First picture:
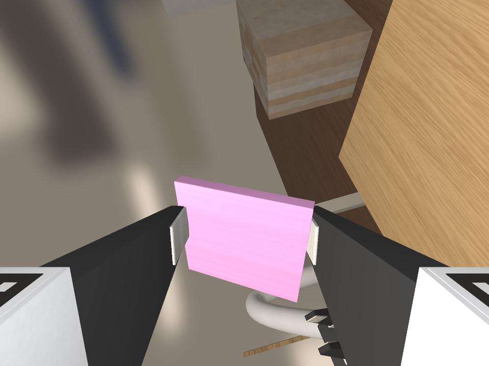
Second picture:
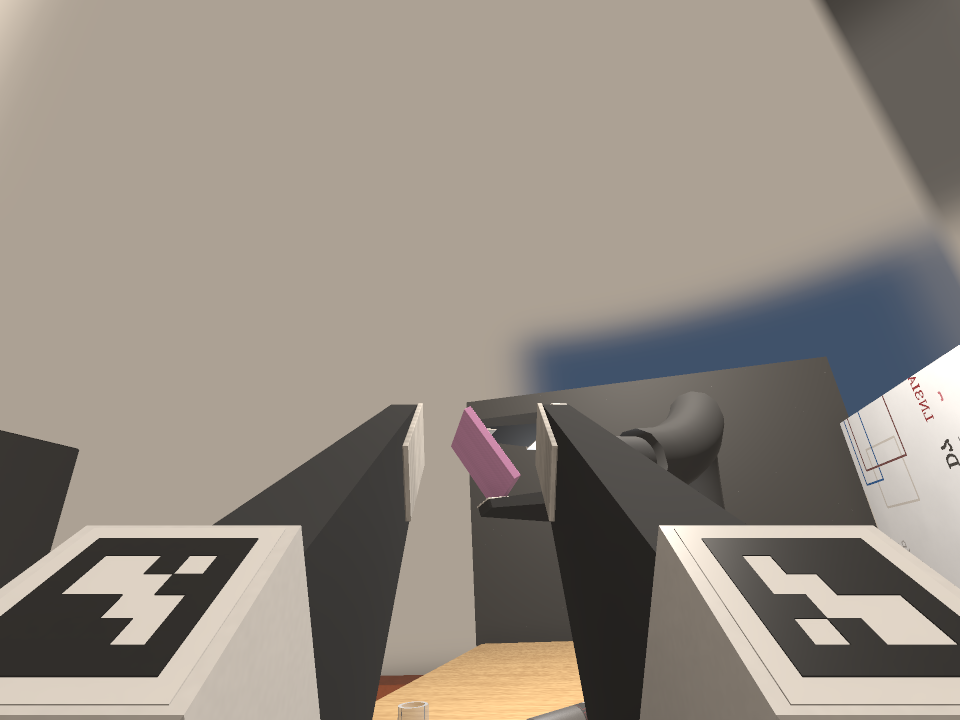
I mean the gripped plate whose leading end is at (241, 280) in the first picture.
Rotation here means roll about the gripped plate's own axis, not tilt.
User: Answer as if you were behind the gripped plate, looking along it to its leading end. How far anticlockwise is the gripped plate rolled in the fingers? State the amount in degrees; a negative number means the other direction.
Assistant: -20
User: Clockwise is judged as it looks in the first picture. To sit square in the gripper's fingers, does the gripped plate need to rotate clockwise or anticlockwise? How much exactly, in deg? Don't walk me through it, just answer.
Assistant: anticlockwise, 20°
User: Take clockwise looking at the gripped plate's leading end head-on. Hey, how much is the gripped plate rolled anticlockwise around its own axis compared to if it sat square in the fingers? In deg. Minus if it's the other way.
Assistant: +20
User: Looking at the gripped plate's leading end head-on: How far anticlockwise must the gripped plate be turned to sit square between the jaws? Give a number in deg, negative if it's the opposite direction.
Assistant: -20
